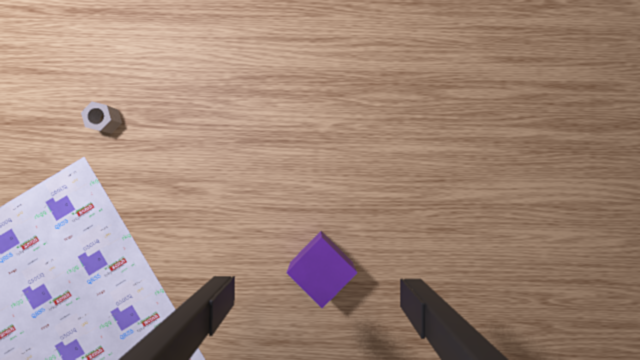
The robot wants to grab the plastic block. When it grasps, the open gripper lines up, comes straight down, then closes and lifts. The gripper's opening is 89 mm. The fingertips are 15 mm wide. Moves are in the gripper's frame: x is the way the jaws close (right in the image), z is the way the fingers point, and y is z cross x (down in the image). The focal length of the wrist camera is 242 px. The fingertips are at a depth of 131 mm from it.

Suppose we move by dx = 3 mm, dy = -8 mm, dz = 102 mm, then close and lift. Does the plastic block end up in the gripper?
No.

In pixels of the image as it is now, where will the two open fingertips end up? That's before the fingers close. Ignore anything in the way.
(275, 235) and (367, 236)
